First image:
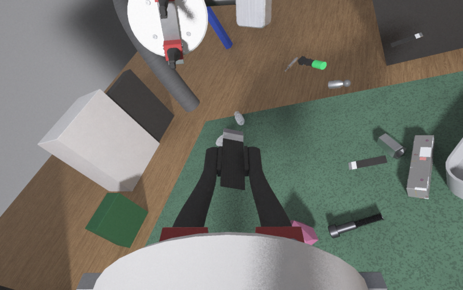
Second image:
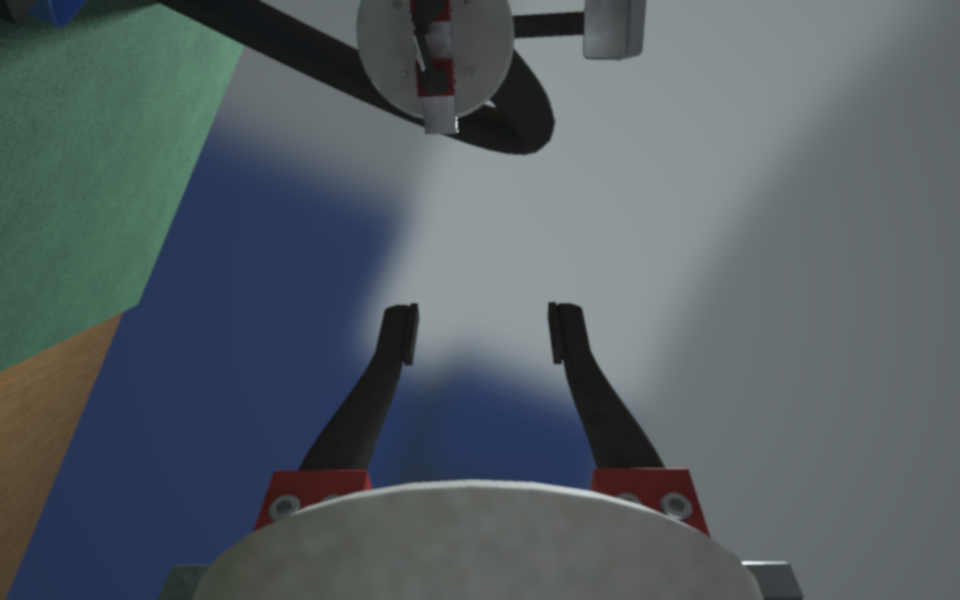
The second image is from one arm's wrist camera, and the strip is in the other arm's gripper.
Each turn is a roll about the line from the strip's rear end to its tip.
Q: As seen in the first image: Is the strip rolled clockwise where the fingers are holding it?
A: Yes
